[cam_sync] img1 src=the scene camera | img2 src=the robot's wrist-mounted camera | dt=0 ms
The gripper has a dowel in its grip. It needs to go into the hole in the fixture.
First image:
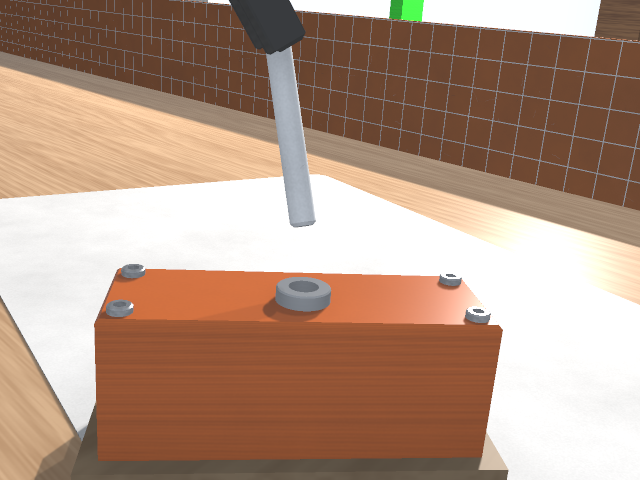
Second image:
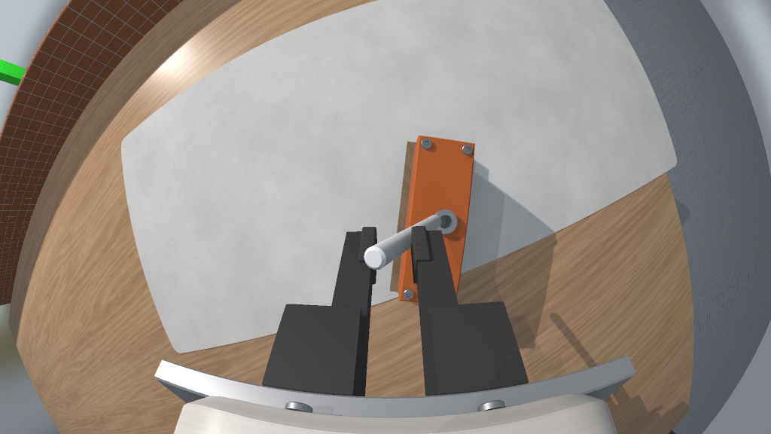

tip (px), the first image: (303,226)
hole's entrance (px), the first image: (303,286)
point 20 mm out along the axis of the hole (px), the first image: (308,218)
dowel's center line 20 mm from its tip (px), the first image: (293,156)
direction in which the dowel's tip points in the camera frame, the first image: [0.14, 0.99, -0.04]
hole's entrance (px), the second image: (445,221)
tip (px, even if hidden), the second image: (435,221)
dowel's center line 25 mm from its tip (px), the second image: (422,229)
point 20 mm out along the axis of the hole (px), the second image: (452,223)
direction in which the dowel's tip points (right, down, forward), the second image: [0.41, -0.13, 0.90]
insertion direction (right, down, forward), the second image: [0.03, -0.01, 1.00]
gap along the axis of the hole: 15.0 mm
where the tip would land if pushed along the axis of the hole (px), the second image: (431,220)
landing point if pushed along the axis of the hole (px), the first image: (300,275)
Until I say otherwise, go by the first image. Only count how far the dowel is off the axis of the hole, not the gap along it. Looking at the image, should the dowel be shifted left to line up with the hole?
No
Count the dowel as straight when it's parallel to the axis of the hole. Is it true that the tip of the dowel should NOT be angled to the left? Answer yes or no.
no
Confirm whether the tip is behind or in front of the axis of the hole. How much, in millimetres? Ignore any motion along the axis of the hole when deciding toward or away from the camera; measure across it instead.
8.5 mm behind
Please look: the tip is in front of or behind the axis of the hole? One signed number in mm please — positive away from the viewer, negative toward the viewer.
8.5
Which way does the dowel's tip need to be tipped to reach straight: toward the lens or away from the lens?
Away from the lens, by 20°.
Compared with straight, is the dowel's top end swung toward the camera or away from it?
The top end is swung away from the camera.
